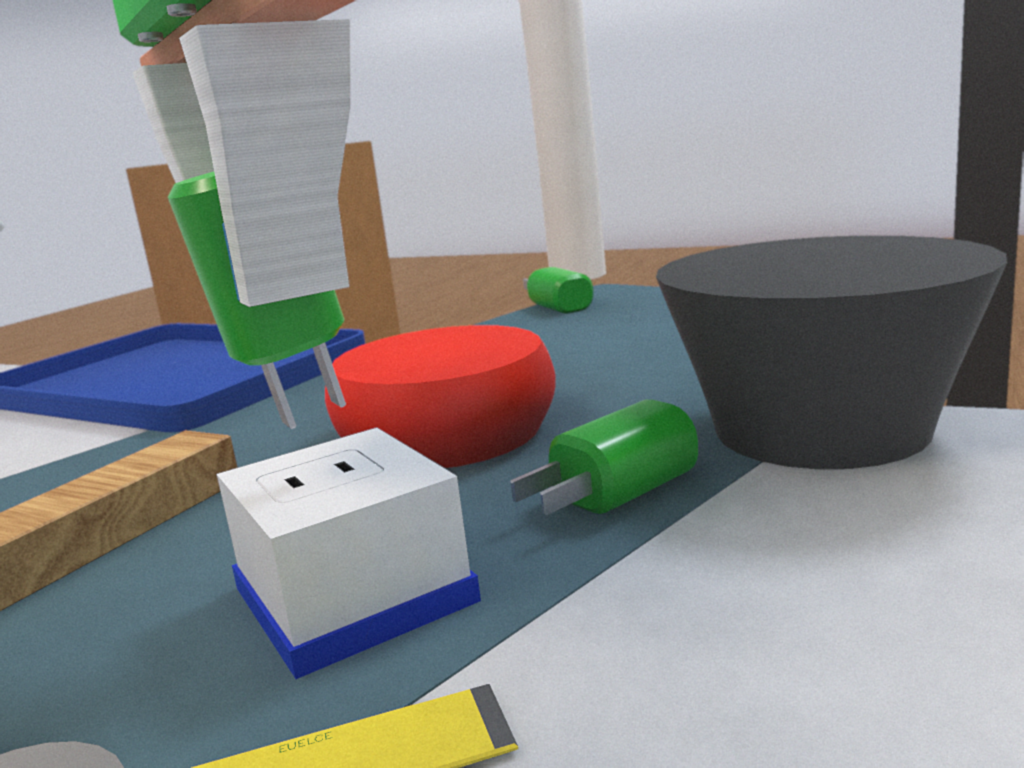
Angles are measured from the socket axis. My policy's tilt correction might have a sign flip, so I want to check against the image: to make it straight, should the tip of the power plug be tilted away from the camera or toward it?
The tip should be tilted toward the camera.
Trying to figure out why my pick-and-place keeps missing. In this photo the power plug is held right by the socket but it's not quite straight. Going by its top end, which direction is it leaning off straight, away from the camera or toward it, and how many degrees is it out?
Toward the camera, 2°
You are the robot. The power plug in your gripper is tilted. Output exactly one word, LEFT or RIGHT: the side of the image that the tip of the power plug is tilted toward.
RIGHT
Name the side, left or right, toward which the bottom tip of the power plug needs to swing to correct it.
left
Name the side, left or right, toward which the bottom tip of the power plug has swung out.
right
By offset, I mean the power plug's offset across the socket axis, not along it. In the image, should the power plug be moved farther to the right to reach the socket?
No
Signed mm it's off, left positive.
-1.5 mm
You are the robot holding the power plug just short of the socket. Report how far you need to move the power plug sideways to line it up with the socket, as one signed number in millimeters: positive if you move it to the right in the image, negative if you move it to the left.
-1.5 mm
